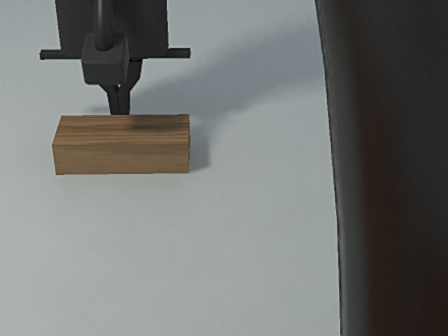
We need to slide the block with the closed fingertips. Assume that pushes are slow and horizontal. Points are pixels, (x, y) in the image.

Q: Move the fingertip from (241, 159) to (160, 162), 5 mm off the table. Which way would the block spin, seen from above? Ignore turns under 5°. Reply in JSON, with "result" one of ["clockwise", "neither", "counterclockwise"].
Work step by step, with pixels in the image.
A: In the image, it goes mostly left.
The center of mass is at (123, 143). Projected to the push's height, it's at (124, 153).
The push's line passes below the center of mass.
Pushing left, below the center of mass, turns it clockwise.
Answer: {"result": "clockwise"}
